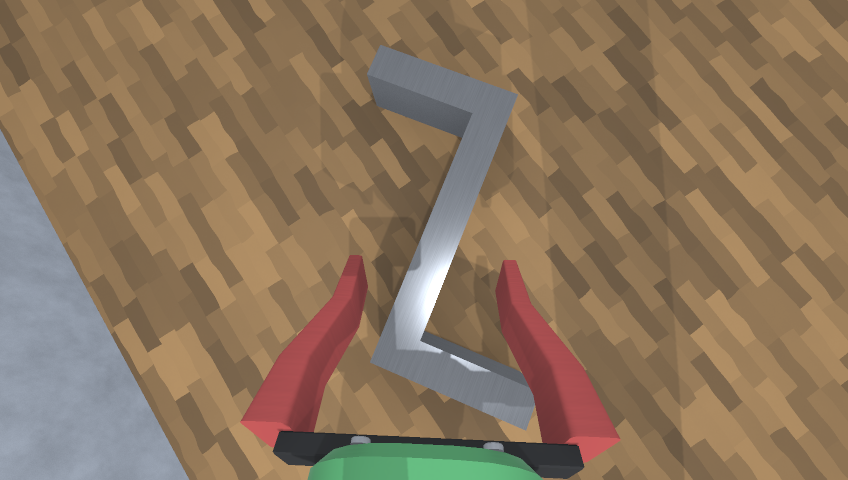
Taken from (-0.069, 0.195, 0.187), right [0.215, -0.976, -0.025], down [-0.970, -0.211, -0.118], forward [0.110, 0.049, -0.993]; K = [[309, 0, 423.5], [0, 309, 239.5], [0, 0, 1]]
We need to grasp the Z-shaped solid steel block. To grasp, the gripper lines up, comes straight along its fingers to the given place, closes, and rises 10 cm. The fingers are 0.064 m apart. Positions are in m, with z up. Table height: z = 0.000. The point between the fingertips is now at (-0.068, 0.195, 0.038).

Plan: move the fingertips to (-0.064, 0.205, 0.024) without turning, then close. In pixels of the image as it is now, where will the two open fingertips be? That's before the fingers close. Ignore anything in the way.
(356, 261) and (476, 265)

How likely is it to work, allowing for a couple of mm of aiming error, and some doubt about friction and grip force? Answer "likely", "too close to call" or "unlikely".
too close to call

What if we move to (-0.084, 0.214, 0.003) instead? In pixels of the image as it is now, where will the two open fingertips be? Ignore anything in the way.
(342, 292) and (450, 296)

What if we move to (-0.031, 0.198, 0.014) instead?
(386, 207) and (498, 210)

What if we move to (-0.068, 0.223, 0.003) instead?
(333, 263) and (440, 266)

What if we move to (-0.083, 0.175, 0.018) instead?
(404, 307) and (523, 311)

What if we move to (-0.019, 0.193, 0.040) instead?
(393, 175) and (524, 178)

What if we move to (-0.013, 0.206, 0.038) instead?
(371, 161) and (499, 163)
